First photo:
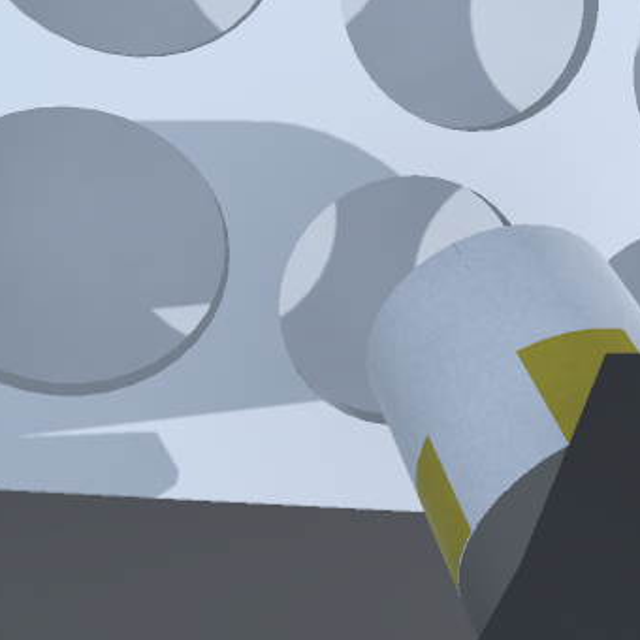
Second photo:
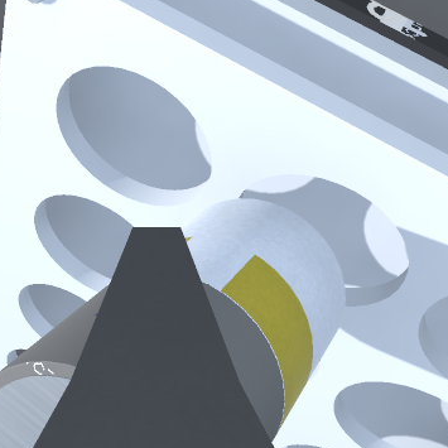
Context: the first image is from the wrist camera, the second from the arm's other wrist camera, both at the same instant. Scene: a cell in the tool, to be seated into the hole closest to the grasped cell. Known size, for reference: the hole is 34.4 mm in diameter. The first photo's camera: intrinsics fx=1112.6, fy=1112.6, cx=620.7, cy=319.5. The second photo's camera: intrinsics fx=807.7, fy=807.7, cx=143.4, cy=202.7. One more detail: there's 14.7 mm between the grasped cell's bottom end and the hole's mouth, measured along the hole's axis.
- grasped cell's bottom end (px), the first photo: (495, 332)
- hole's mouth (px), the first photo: (412, 303)
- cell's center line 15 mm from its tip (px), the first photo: (541, 413)
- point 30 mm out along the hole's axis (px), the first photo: (482, 369)
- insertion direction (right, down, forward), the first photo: [-0.42, -0.25, 0.87]
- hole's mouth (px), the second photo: (316, 244)
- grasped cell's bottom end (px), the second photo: (255, 284)
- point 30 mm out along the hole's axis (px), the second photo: (257, 367)
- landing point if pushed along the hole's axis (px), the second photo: (283, 229)
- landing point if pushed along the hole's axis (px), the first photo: (460, 304)

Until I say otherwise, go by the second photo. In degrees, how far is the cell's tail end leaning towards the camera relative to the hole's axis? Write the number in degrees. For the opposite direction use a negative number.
23

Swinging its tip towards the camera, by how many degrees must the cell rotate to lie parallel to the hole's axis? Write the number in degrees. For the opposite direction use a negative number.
23

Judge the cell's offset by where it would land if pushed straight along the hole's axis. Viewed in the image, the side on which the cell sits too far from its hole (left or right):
Left

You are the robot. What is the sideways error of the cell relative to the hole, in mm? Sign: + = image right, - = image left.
-6.7 mm
